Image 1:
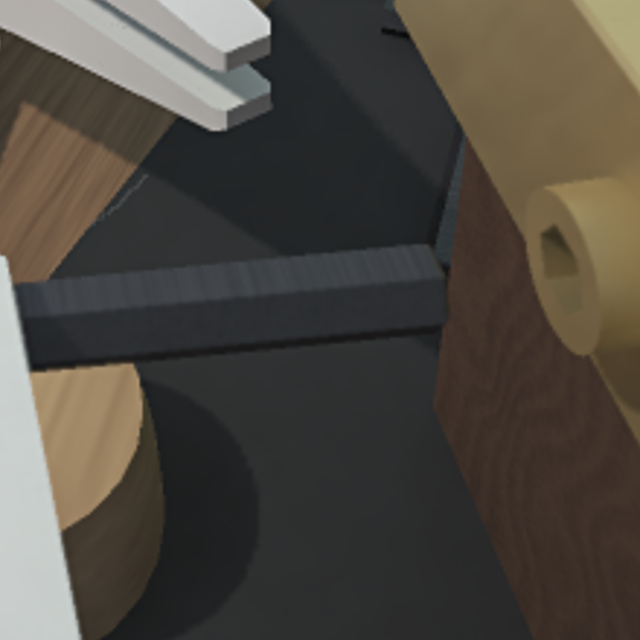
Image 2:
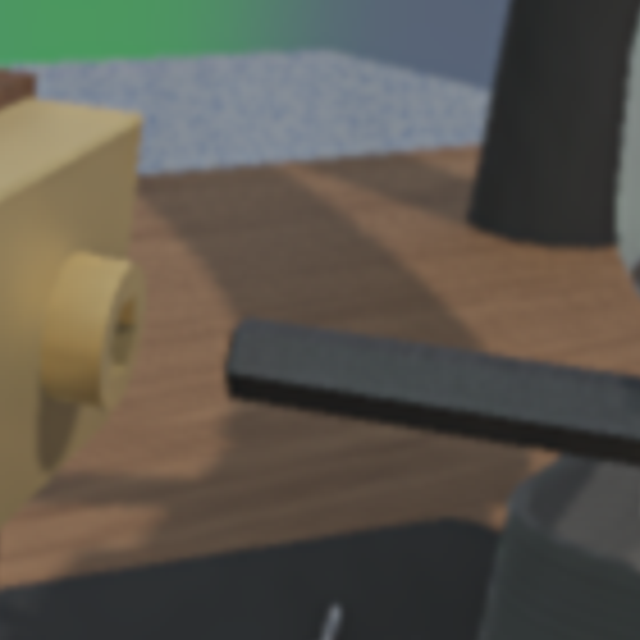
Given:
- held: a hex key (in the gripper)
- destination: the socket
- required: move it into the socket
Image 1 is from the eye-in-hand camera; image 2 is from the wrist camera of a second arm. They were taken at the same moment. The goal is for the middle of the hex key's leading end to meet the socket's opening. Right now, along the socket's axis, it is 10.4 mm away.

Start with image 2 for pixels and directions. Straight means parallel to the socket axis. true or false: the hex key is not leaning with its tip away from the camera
false
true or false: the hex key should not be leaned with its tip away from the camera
true
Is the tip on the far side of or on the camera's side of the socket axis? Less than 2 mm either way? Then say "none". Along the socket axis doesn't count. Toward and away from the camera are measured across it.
none
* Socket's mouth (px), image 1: [560, 270]
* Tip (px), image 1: [436, 288]
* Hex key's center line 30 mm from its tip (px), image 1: [74, 323]
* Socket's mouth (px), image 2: [123, 336]
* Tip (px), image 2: [233, 357]
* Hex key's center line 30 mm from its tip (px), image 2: [582, 412]
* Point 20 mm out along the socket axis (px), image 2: [340, 376]
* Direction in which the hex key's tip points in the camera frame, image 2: [-0.91, -0.20, 0.37]
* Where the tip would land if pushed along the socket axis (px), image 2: [123, 337]
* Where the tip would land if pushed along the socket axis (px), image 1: [560, 269]
